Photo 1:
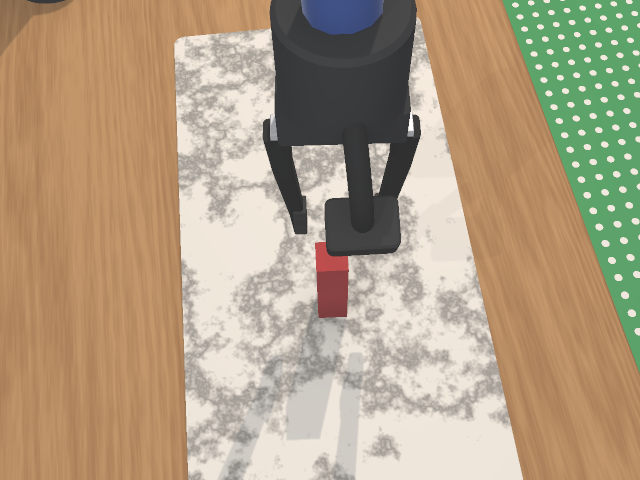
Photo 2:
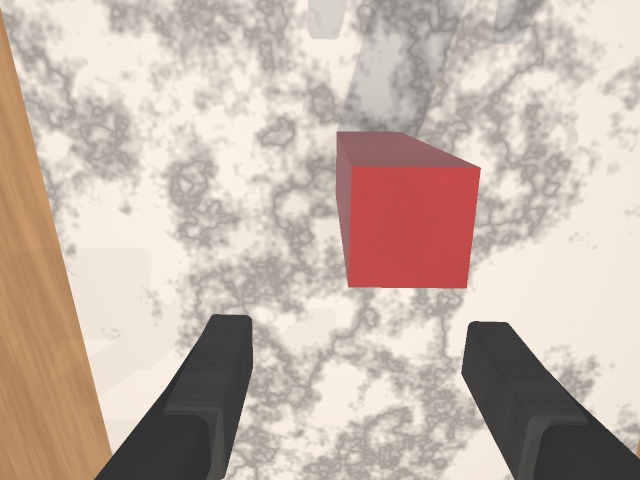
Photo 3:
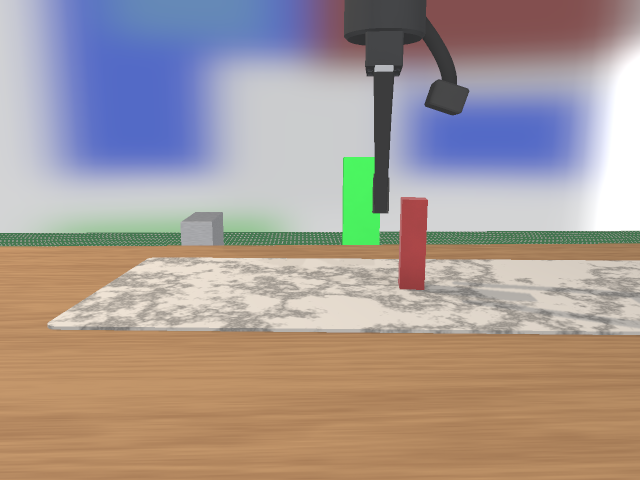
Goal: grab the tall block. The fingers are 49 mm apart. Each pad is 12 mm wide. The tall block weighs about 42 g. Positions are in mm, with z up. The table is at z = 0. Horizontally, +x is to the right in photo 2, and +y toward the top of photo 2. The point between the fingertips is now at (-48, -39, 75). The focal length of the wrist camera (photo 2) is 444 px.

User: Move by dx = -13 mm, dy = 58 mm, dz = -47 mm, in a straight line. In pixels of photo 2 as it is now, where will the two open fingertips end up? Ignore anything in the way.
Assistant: (223, 83) and (390, 88)

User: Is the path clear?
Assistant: No.

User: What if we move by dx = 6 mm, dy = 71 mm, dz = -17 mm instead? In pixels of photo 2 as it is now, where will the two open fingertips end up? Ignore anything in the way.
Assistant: (277, 17) and (500, 24)

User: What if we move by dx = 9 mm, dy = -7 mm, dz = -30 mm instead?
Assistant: (299, 311) and (462, 315)

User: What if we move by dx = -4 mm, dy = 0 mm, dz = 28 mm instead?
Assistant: (203, 429) and (488, 436)

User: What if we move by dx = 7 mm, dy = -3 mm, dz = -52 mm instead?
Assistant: (295, 271) and (437, 274)

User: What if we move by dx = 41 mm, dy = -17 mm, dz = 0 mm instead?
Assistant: (426, 406) and (627, 411)

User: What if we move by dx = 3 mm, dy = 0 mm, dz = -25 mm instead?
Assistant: (276, 297) and (448, 302)

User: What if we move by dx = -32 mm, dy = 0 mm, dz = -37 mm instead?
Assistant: (167, 280) and (324, 285)
